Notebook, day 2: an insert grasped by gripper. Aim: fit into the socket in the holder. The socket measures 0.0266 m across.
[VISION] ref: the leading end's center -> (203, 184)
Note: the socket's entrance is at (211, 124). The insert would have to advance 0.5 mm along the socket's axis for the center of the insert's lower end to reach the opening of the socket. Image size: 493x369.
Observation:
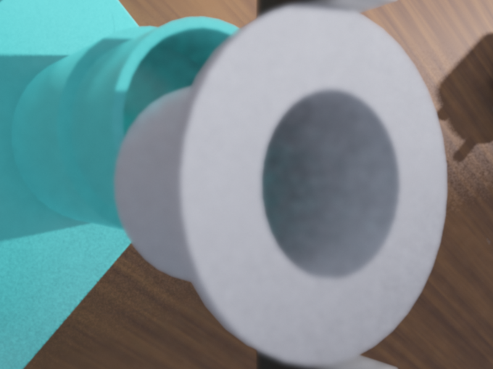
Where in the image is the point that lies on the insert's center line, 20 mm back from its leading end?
(303, 184)
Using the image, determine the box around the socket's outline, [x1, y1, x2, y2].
[123, 27, 283, 219]
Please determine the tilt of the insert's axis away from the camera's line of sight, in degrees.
32°
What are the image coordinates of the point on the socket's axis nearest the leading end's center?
(213, 124)
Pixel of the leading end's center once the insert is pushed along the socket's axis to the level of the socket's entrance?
(202, 184)
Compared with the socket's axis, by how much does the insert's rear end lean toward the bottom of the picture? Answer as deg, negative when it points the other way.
-1
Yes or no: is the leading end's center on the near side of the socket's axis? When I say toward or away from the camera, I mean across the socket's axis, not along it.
Yes
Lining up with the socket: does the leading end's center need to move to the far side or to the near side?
Far side
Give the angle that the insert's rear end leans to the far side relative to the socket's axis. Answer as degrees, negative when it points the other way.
-1
